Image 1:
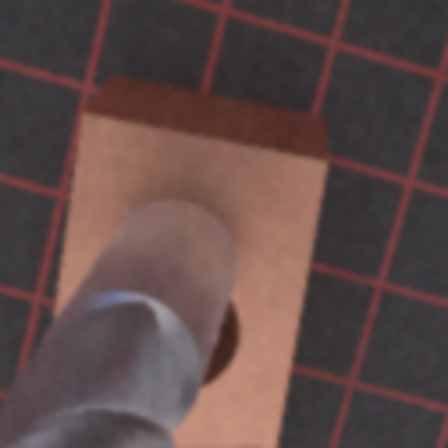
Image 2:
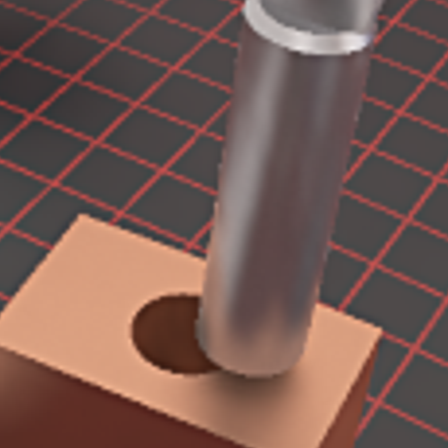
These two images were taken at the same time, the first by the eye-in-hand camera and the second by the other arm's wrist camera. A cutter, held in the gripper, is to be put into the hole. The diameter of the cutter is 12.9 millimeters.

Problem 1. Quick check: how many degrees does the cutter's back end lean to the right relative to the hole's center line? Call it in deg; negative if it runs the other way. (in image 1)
-1.6
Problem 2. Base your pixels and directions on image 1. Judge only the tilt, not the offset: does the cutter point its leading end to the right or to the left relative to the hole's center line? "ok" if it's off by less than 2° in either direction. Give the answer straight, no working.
ok
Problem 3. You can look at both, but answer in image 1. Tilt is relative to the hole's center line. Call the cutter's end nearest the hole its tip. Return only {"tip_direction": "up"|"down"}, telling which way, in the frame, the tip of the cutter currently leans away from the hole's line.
{"tip_direction": "down"}
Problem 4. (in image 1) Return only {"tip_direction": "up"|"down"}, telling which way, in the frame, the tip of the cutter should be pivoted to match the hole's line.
{"tip_direction": "up"}
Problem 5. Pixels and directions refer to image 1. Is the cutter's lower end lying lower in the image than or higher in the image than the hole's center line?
higher
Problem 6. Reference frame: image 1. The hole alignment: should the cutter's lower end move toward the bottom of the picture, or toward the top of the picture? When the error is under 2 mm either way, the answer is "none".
down
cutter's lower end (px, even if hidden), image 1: [174, 260]
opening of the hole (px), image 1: [175, 330]
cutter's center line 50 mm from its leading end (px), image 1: [113, 385]
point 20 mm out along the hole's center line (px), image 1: [161, 383]
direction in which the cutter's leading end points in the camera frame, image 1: [-0.07, -0.33, 0.94]
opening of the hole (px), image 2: [186, 333]
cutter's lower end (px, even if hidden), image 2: [250, 343]
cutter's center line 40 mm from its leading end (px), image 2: [302, 61]
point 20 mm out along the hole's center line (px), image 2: [199, 206]
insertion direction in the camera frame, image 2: [-0.02, 0.58, 0.81]
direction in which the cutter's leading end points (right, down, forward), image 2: [-0.05, 0.60, 0.80]
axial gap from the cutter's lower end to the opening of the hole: 1.1 mm
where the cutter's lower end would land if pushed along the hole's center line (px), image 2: [249, 349]
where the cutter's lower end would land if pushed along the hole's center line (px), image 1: [175, 258]
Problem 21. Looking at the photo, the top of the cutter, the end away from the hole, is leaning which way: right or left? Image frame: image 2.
right
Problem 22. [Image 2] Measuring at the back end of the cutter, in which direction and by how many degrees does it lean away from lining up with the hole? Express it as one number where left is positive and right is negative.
-1.7°
